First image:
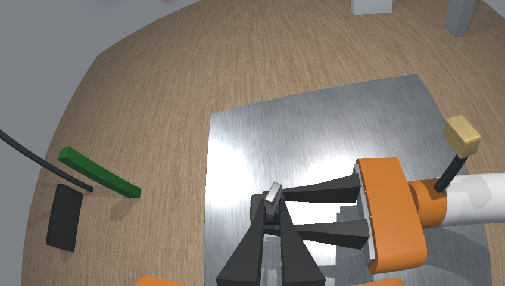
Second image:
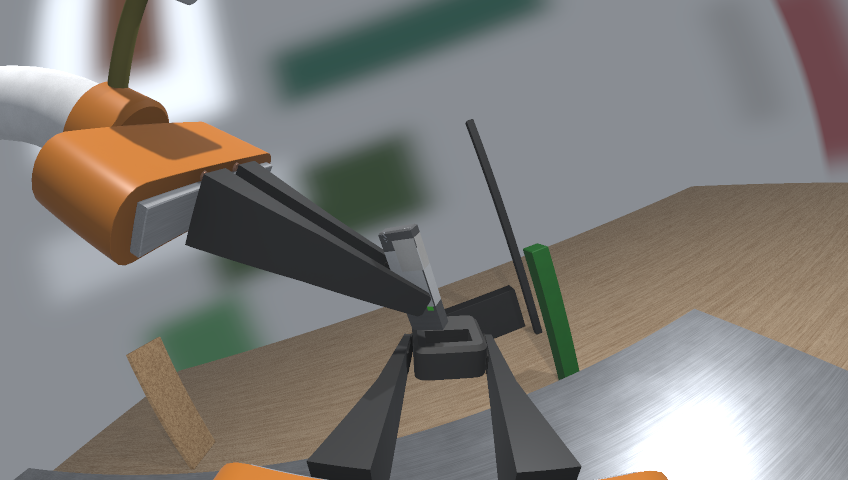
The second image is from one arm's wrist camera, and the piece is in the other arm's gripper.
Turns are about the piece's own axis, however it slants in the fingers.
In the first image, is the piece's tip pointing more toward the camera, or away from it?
away

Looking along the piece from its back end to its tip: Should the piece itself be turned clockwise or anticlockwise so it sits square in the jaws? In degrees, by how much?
27° anticlockwise

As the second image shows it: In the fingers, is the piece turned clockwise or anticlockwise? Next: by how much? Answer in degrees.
27° clockwise
